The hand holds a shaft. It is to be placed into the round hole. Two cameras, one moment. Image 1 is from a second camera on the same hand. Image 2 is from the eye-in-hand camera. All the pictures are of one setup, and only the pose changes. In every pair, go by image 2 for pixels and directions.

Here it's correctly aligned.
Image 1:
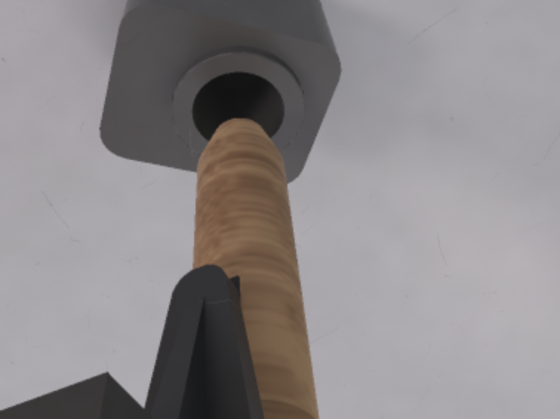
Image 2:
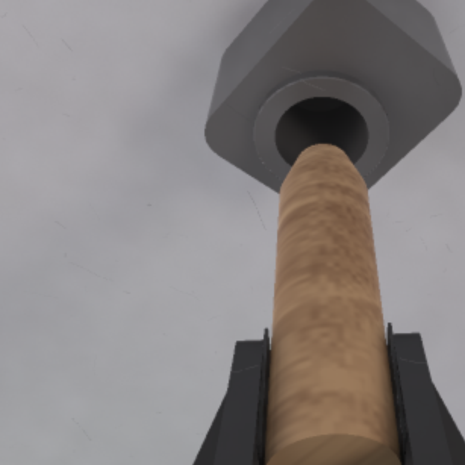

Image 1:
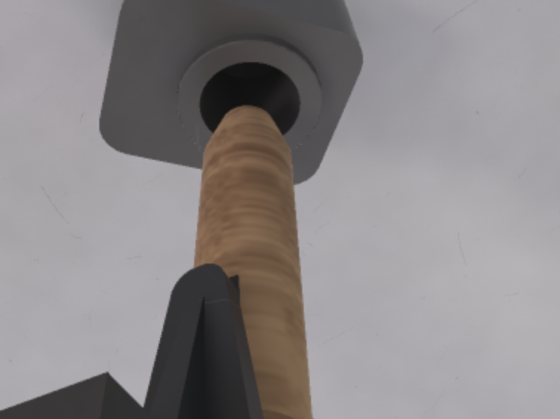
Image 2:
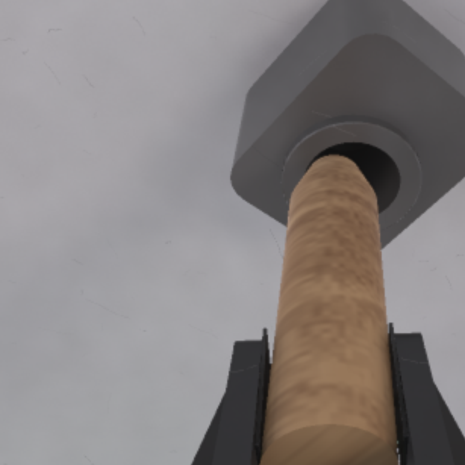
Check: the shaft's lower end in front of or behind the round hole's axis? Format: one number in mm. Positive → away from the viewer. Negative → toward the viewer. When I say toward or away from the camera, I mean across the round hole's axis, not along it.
-3.2

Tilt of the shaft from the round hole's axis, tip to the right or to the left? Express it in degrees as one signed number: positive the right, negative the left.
+1

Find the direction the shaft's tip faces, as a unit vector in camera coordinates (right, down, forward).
[-0.01, -0.49, 0.87]
